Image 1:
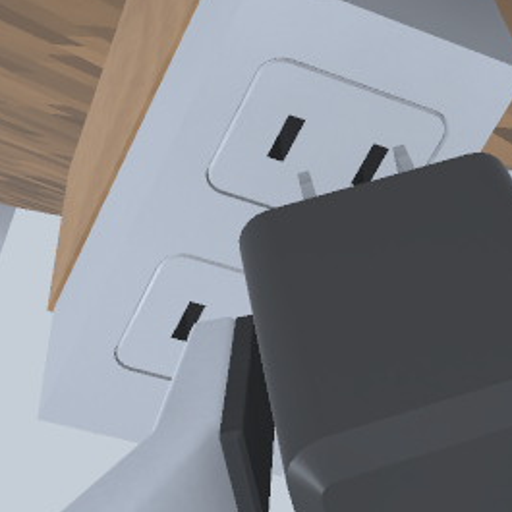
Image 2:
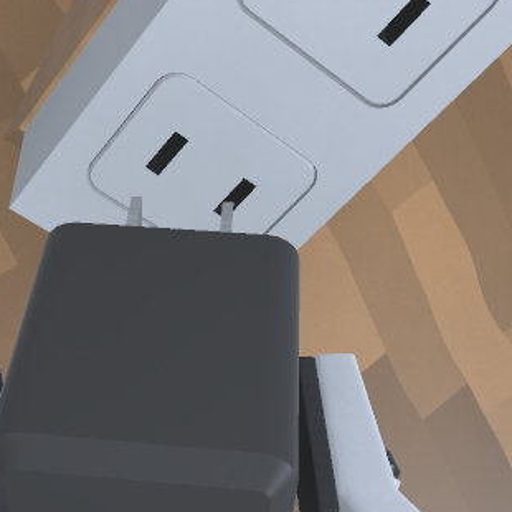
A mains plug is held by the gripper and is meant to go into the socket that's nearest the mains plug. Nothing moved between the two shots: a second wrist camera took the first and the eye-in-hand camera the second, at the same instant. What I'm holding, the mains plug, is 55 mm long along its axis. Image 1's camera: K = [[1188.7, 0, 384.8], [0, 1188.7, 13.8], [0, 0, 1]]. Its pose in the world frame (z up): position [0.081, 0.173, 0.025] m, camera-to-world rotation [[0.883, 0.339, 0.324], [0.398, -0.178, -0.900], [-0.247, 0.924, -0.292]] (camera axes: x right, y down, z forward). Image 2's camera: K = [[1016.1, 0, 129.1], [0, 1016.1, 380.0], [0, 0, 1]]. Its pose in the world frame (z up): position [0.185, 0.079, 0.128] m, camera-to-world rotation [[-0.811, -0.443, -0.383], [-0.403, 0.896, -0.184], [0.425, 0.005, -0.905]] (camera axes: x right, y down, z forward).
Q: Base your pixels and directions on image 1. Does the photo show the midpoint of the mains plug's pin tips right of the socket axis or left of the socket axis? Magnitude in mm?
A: 2.8 mm right
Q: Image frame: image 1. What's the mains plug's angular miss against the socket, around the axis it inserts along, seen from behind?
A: 36 degrees counterclockwise
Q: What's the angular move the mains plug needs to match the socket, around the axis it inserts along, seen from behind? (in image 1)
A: 36 degrees clockwise
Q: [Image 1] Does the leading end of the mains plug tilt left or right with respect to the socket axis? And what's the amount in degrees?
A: 5° left
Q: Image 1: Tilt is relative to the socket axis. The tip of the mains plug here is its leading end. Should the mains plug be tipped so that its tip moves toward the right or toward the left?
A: Its tip should move toward the right.
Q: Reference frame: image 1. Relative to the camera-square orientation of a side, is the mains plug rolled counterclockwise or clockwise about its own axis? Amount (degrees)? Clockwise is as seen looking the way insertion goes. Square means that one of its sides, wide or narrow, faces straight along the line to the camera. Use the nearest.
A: 7° clockwise
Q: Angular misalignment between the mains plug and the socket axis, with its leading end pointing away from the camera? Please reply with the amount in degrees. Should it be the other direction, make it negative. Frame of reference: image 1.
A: 2
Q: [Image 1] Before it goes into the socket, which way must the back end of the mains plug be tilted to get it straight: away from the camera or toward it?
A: The back end must be tilted 2° away from the camera.
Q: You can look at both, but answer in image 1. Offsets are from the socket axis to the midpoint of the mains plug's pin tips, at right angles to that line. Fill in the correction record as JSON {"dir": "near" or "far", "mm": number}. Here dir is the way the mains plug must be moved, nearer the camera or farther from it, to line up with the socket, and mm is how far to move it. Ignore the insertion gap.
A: {"dir": "far", "mm": 1.3}
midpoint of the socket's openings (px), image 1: [328, 152]
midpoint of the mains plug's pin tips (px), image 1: [354, 177]
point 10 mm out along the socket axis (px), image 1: [336, 196]
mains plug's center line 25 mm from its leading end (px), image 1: [400, 297]
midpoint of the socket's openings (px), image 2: [201, 176]
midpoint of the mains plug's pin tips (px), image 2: [182, 216]
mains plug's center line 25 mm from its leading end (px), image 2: [164, 335]
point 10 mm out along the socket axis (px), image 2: [202, 215]
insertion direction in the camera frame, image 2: [0.03, -0.68, 0.73]
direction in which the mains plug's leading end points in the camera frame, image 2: [0.12, -0.71, 0.70]
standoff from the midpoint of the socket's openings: 8.5 mm
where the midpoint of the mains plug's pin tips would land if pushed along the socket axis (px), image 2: [181, 183]
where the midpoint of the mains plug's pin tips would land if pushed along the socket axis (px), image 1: [347, 140]
